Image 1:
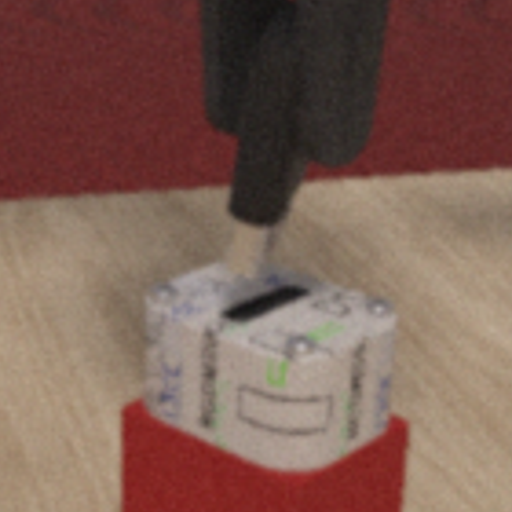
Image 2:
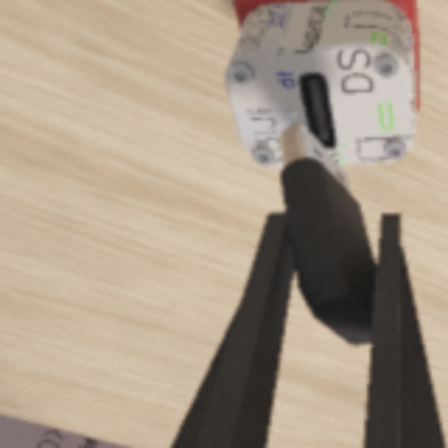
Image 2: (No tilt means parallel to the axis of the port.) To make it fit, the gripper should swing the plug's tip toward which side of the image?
Right
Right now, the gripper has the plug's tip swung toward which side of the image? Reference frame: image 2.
Left
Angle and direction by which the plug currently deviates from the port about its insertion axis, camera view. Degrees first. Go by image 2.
23° counterclockwise
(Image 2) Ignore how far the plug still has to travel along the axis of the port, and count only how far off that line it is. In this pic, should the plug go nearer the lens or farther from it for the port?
Nearer
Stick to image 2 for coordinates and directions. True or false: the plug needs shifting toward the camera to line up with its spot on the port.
True
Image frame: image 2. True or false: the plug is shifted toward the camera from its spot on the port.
False
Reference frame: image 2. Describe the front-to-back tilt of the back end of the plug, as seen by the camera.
Leaning away from the camera
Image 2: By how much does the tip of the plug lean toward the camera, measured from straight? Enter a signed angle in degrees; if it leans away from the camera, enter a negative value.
2°
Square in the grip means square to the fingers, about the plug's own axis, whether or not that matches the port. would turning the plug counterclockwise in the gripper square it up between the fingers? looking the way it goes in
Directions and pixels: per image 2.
no
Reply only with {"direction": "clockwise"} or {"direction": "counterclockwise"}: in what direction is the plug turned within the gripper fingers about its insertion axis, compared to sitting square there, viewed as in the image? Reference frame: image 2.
{"direction": "counterclockwise"}
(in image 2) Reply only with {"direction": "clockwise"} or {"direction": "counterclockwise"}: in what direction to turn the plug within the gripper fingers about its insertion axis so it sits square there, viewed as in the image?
{"direction": "clockwise"}
